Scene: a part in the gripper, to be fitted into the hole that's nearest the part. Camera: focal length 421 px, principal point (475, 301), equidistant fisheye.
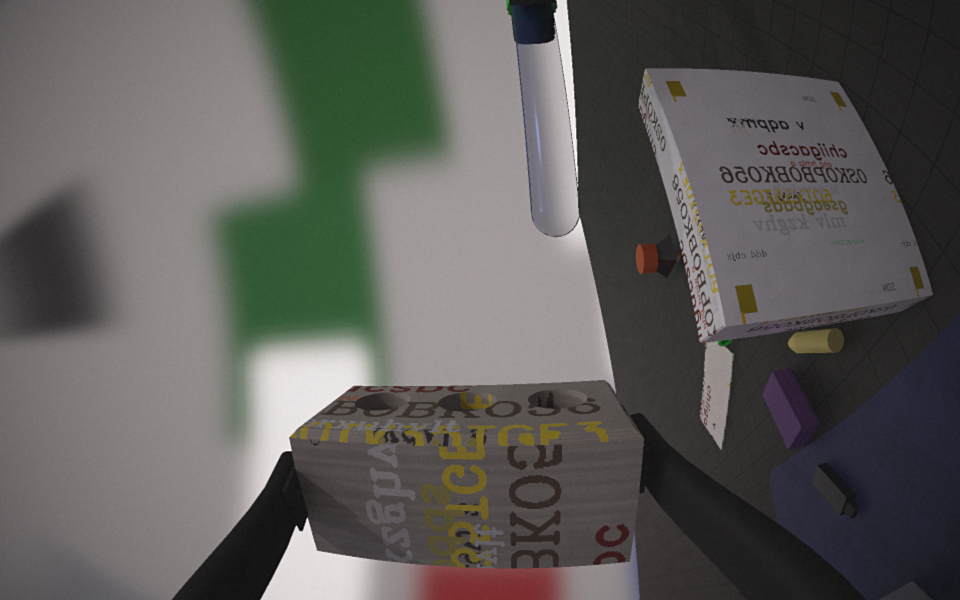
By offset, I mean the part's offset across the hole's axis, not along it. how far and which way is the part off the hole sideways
2 mm right
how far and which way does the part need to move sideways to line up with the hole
2 mm left
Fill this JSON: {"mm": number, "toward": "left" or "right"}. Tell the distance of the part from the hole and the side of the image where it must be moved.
{"mm": 2, "toward": "left"}
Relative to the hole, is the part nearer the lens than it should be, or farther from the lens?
Farther
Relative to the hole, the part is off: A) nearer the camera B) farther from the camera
B
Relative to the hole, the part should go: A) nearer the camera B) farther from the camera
A
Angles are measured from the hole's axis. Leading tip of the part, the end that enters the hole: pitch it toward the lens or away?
Away
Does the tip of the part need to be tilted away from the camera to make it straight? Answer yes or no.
yes
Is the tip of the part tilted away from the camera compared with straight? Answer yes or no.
no
